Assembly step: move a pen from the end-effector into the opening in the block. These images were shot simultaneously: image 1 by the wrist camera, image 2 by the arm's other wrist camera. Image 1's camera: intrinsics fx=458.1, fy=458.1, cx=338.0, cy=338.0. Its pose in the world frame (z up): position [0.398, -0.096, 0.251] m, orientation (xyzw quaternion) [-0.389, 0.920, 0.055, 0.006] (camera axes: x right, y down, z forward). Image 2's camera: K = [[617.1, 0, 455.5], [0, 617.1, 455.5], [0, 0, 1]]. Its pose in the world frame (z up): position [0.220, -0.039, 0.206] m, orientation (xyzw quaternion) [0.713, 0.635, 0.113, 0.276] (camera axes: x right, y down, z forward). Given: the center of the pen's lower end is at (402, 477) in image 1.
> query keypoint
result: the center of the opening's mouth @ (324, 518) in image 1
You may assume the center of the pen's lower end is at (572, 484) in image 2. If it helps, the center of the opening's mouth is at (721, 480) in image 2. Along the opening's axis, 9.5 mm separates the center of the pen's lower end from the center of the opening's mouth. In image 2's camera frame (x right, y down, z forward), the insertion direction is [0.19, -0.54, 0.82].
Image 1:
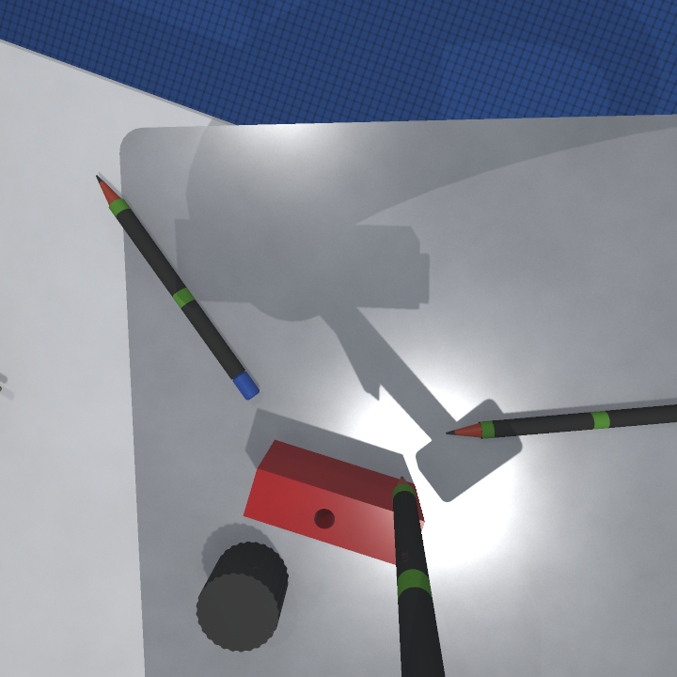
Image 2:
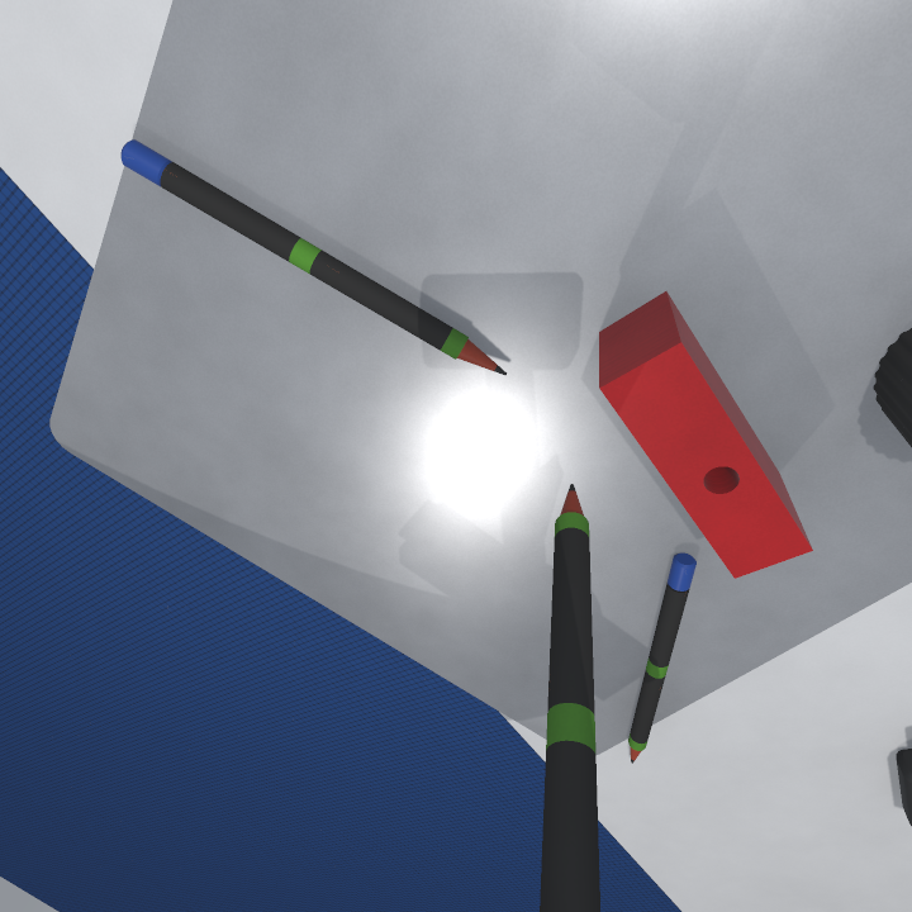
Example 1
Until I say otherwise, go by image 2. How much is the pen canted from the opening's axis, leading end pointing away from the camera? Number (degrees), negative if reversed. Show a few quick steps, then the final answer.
If it were straight, the pen would be seen about 35° from end-on
It's seen about 37° from end-on
Its rear end leans 37 - 35 = 2° further from the camera, so its leading end points nearer to the camera
Answer: -2
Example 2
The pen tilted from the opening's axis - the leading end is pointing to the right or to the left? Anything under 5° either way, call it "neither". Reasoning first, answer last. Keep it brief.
Leading end at (572, 484)
50 mm back along its center line: (571, 613)
If it were straight, that would be at (564, 609)
The difference has a component of 5.6 px to the right
At about 4.34 px/mm, that's 5.6 / 4.34 = 1.3 mm
Its rear end leans asin(1.3 / 50) = 1° that way, so its leading end points to the left
Answer: neither
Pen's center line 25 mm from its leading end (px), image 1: (404, 502)
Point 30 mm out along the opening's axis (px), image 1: (318, 554)
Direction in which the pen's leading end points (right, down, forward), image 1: [0.10, -0.10, 0.99]
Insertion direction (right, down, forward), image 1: [0.05, -0.10, 0.99]
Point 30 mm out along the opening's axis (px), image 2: (740, 546)
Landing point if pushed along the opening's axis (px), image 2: (573, 467)
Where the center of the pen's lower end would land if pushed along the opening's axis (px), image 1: (400, 468)
